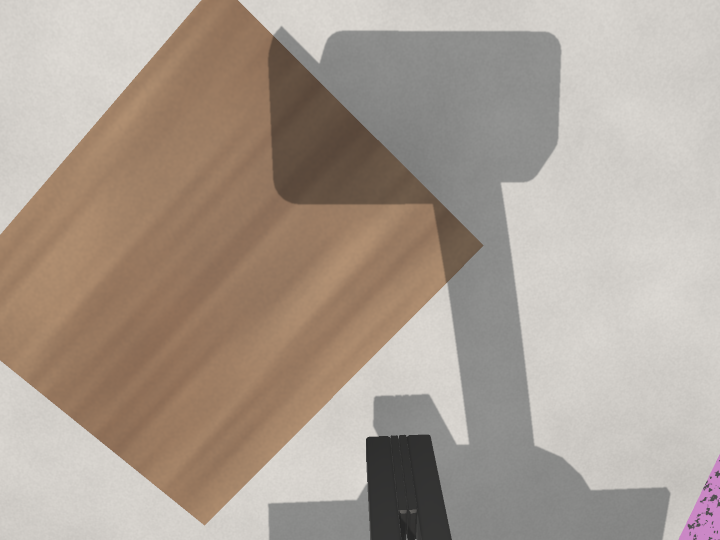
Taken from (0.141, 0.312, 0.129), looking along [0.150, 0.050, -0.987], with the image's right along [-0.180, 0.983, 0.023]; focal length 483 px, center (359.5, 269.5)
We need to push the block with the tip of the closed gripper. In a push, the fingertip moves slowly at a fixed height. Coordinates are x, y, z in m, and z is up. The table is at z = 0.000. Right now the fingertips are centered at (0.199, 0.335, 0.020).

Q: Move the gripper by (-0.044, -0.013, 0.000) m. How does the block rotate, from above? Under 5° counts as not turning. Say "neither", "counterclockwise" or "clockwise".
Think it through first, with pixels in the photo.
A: The push goes from (397, 448) to (380, 265).
In the photo, it goes mostly up.
The center of mass is at (237, 260).
The push's line passes right of the center of mass.
Pushing up, right of the center of mass, turns it counterclockwise.
Answer: counterclockwise

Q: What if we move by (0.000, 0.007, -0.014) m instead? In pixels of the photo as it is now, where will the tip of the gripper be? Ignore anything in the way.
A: (418, 425)
